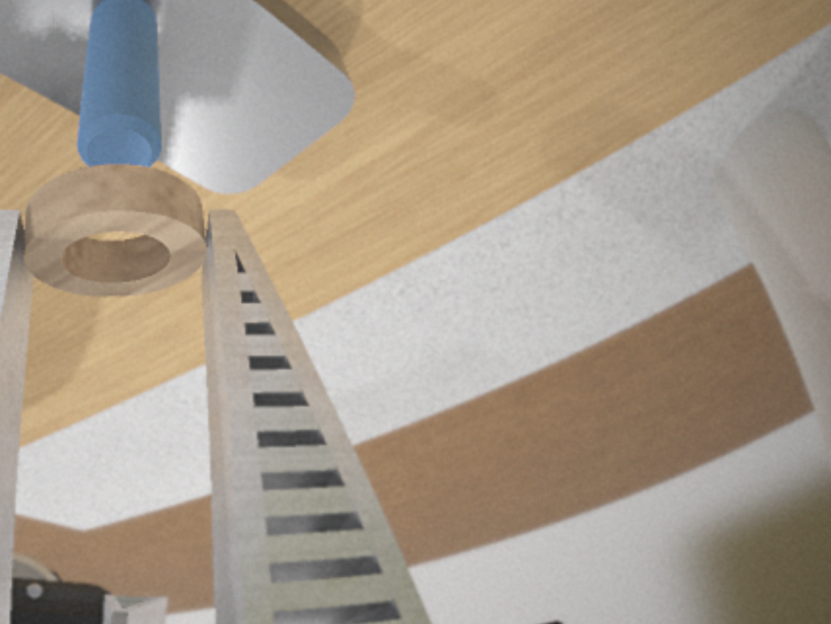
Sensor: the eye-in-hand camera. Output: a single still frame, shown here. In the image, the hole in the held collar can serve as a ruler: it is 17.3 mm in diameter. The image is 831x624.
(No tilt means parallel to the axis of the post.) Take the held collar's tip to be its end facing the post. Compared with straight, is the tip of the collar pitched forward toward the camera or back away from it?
The tip is pitched forward toward the camera.

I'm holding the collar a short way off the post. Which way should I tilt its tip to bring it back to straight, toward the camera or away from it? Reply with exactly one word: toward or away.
away

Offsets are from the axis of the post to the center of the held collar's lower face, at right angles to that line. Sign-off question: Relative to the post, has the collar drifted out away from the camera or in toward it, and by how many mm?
In toward the camera, 7.0 mm

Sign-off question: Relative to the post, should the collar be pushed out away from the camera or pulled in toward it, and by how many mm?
Out away from the camera, 7.0 mm

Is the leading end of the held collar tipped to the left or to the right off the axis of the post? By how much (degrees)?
3° left

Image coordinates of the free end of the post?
(119, 153)

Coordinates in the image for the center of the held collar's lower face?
(114, 214)

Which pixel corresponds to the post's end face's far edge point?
(118, 176)

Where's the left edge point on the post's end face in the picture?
(86, 152)

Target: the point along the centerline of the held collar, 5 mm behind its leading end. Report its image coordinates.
(115, 241)

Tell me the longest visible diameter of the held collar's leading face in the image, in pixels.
176

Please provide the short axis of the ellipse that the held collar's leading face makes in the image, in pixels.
93

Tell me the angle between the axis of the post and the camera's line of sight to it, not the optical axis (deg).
43

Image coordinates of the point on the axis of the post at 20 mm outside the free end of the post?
(116, 231)

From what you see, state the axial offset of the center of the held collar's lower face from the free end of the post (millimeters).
22.4

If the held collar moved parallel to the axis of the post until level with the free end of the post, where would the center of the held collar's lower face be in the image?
(117, 126)

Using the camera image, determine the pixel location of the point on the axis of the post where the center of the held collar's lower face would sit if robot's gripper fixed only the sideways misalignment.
(116, 242)

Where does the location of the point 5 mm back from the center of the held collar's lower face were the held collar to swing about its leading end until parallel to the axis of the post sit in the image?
(113, 238)
